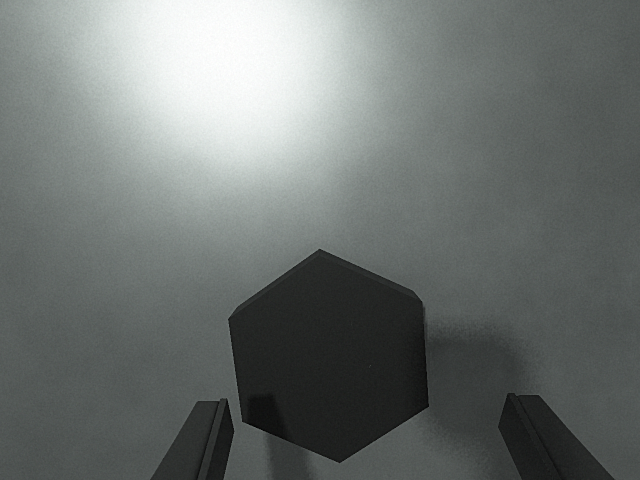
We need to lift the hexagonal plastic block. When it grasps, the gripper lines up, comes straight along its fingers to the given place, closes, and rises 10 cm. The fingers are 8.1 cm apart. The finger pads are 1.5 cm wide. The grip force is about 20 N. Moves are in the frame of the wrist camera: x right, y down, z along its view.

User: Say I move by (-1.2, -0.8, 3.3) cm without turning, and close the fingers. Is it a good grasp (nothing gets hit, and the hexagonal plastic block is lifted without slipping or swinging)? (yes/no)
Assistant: yes
